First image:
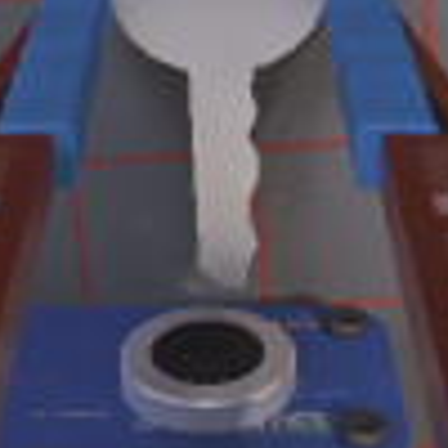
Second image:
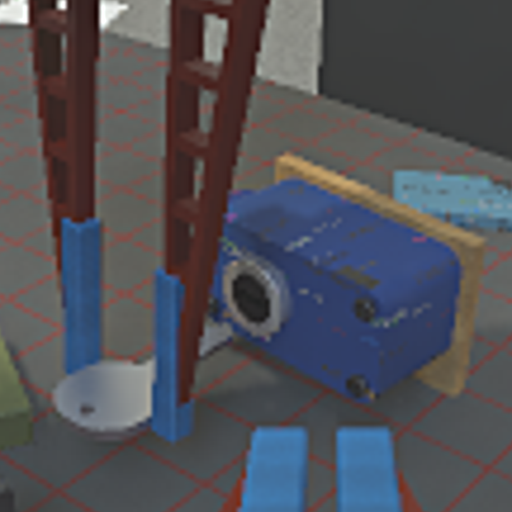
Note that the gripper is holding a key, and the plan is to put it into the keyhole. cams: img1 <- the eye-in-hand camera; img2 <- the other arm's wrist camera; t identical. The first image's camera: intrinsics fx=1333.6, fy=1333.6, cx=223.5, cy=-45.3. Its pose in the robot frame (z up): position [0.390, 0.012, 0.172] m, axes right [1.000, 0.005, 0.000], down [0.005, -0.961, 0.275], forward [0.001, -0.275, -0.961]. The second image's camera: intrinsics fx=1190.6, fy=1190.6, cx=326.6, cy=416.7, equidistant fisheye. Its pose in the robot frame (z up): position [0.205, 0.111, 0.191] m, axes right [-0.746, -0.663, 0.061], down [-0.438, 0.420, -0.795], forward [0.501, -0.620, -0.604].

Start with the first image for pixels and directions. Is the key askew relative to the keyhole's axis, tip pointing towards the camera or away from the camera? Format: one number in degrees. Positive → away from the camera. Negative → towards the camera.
-1
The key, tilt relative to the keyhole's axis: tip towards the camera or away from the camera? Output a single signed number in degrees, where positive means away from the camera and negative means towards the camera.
-1
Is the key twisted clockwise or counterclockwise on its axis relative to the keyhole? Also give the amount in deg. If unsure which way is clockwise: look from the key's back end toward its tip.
Hard to tell from this view: somewhere between 10 degrees clockwise and 18 degrees counterclockwise. I'd look again from closer, or from another side.
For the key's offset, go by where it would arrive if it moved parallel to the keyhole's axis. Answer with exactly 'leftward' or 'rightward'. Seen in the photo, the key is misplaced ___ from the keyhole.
rightward
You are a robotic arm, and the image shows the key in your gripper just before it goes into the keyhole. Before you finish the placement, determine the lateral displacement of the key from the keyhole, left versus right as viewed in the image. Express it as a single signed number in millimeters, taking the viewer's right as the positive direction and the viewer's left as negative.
+3.3 mm
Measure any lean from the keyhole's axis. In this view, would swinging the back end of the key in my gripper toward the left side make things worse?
Yes
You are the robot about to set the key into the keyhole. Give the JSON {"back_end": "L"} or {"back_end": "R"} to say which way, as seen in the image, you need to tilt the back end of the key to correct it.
{"back_end": "R"}
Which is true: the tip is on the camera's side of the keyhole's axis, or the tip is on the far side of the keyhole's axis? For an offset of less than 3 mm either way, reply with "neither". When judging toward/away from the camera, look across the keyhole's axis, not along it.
Far side
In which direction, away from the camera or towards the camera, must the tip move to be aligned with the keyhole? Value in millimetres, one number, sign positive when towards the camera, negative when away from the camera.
8.5
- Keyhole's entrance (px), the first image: (207, 351)
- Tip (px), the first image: (233, 282)
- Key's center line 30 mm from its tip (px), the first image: (222, 63)
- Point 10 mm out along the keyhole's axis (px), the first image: (207, 279)
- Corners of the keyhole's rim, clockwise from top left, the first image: (172, 345), (242, 345), (243, 357), (172, 357)
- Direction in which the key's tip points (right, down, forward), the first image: [0.05, 0.96, 0.26]
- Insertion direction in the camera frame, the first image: [0.00, 0.96, 0.28]
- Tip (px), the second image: (229, 327)
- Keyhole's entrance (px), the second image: (250, 298)
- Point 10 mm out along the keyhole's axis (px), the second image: (223, 312)
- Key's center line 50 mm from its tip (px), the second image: (88, 413)
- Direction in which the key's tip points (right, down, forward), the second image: [0.62, -0.45, 0.64]
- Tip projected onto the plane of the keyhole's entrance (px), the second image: (241, 321)
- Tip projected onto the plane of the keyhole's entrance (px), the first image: (233, 314)
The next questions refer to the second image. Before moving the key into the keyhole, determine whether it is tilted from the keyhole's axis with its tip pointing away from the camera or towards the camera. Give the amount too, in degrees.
Away, 1 degree
